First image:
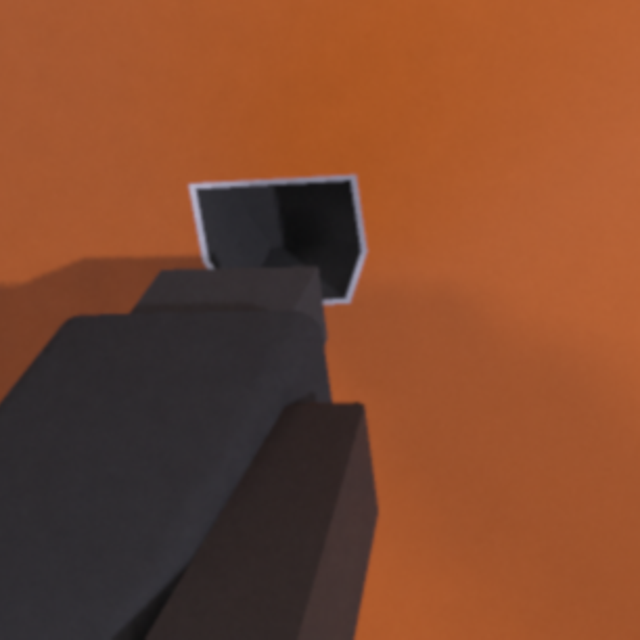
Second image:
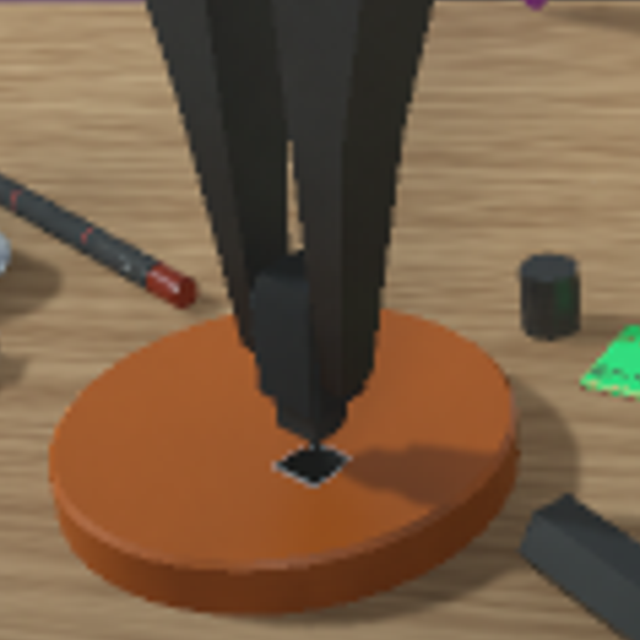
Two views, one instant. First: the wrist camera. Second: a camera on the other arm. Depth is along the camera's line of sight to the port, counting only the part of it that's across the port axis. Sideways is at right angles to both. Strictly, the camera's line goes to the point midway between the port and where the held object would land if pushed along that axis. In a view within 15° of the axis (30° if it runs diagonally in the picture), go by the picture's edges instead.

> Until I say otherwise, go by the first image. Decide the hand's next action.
Tilt the held power connector's back end 3 degrees right, pivoting on its tip. Shift the held power connector 1 mm left and 1 mm closer to the camera. Then slide it straight in.
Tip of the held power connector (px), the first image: (250, 325)
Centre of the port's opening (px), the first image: (283, 243)
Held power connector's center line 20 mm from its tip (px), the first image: (139, 508)
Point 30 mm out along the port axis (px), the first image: (149, 496)
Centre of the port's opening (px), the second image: (313, 463)
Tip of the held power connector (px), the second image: (314, 424)
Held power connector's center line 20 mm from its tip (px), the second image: (309, 346)
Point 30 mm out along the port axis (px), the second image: (299, 344)
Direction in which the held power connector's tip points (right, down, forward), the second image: [0.04, 0.88, 0.46]
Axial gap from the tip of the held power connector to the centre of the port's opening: 9 mm
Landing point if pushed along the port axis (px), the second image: (319, 460)
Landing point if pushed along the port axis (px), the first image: (285, 259)
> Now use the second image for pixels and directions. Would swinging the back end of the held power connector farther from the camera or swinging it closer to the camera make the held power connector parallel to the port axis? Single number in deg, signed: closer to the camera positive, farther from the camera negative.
-2
